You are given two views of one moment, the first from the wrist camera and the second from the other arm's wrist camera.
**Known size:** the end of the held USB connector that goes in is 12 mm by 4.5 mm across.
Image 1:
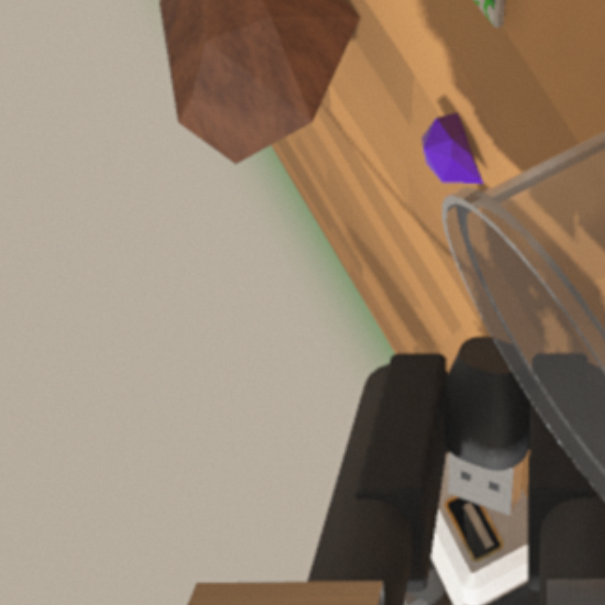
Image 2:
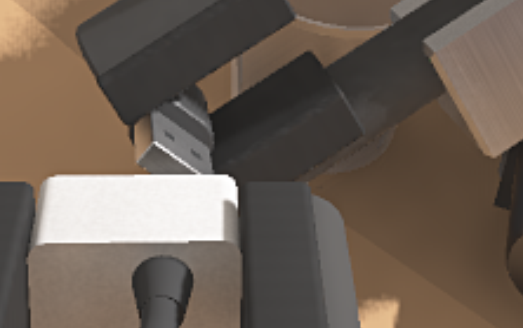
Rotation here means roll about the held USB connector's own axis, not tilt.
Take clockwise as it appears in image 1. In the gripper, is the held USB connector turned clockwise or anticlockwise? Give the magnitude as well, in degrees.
21 degrees clockwise
